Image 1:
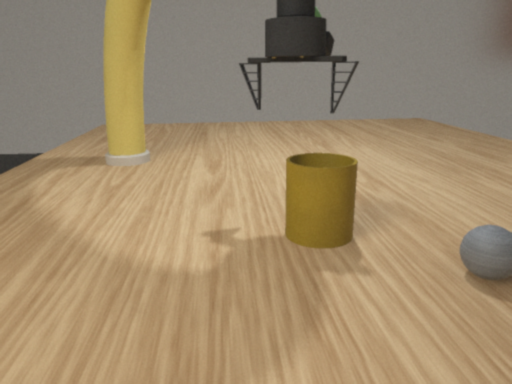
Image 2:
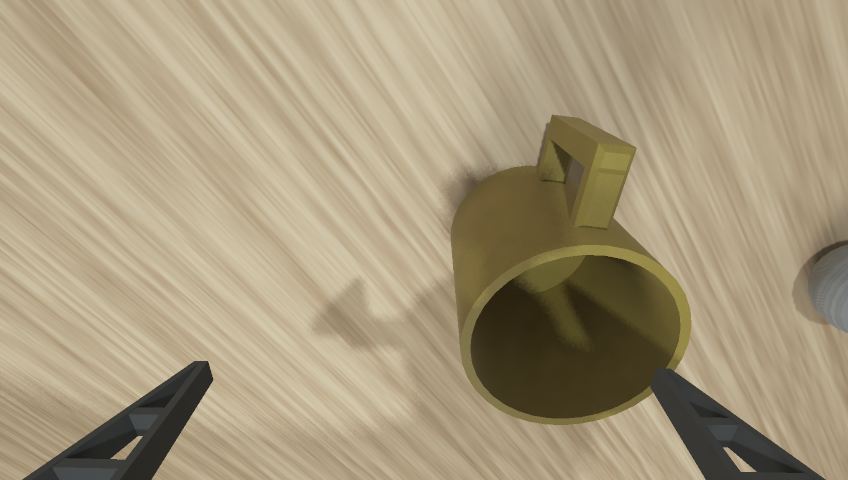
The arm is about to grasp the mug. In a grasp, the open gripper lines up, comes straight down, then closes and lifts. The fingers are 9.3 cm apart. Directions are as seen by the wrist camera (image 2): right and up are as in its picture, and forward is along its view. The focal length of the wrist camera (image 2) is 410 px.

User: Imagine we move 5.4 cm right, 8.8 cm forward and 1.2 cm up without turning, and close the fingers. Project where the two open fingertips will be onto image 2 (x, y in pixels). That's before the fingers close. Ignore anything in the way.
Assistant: (443, 277) and (663, 279)

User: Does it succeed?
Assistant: Yes.

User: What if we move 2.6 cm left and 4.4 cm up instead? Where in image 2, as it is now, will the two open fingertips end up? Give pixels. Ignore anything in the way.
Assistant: (90, 164) and (529, 167)

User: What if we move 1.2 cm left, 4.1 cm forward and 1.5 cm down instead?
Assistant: (239, 377) and (539, 382)

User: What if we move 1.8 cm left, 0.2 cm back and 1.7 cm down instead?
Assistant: (119, 453) and (568, 462)
